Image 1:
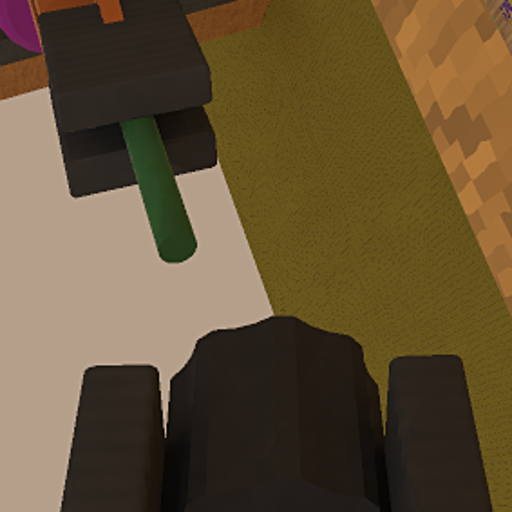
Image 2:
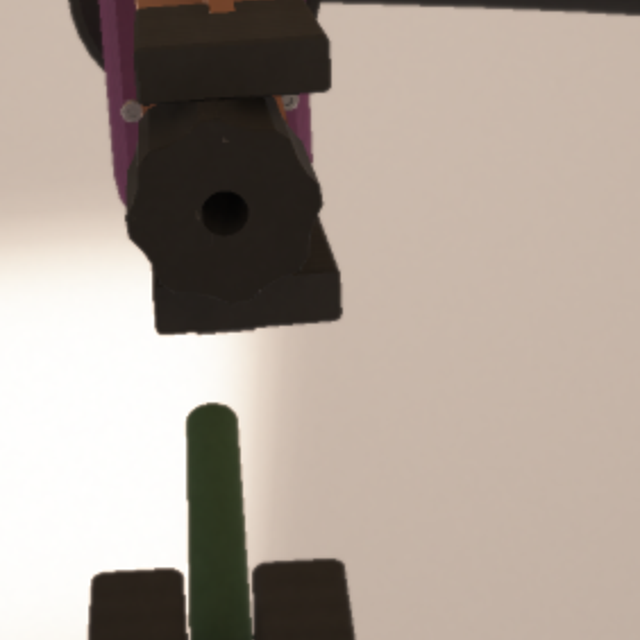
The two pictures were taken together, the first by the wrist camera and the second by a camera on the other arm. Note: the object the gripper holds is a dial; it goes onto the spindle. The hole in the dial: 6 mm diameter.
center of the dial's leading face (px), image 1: (274, 387)
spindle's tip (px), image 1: (177, 248)
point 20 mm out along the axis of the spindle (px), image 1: (210, 350)
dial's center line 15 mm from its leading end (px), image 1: (276, 502)
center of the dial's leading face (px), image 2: (224, 213)
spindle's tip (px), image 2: (211, 422)
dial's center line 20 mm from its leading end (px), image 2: (216, 165)
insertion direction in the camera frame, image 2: [0.05, 0.48, -0.88]
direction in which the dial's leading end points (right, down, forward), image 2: [0.08, 0.21, -0.97]
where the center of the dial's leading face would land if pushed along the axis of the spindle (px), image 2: (236, 382)
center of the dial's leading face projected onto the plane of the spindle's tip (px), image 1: (213, 224)

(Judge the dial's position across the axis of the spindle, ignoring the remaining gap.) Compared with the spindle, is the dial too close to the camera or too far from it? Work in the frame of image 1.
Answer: Too close

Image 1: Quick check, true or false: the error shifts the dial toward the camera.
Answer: True

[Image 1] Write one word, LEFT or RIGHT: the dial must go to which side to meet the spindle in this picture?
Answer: LEFT

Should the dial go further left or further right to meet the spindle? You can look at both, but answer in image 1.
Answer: left
